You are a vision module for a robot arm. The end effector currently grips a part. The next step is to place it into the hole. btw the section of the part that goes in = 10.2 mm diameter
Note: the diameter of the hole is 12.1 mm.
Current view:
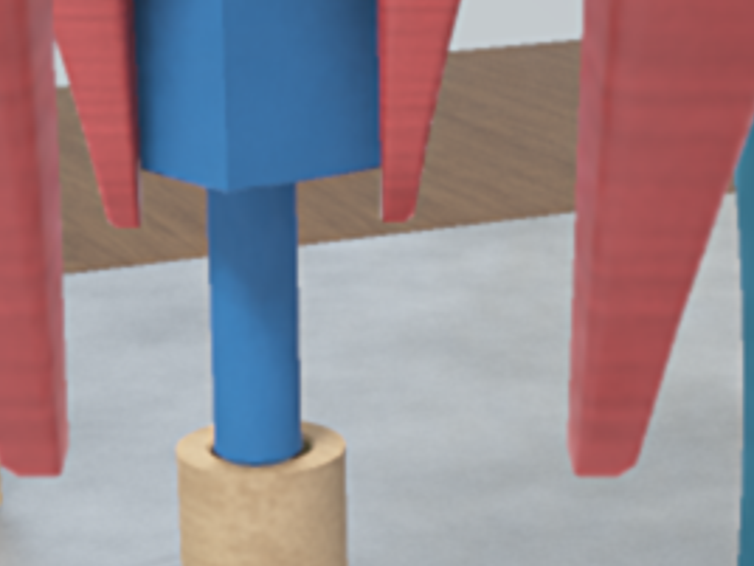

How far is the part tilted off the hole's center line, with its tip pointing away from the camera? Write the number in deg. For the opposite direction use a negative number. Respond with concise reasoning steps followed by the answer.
If it were straight, the part would be seen about 70° from end-on
It's seen about 71° from end-on
Its rear end leans 71 - 70 = 1° away from the camera, so its tip points towards the camera
So: -1
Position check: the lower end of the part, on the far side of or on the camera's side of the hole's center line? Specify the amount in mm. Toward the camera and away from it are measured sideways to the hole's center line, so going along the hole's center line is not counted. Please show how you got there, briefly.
Tip at (258,455), hole at (260,445)
Gap along the axis ≈ 0.2 mm
Pushed straight in, it lands at (258,457)
Its miss has a component of 11.4 px towards the camera
Scale that way ≈ 2.85 px/mm
Offset = 11.4 / 2.85 = 4.0 mm
So: 4.0 mm to the camera's side
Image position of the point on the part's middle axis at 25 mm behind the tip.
(252,245)
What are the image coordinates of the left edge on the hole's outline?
(209,447)
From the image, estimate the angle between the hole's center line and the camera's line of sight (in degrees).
71
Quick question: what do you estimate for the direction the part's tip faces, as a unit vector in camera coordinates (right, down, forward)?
[0.02, 0.97, 0.26]
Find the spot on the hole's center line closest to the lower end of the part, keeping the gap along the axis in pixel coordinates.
(260,443)
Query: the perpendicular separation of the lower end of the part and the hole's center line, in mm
4.0
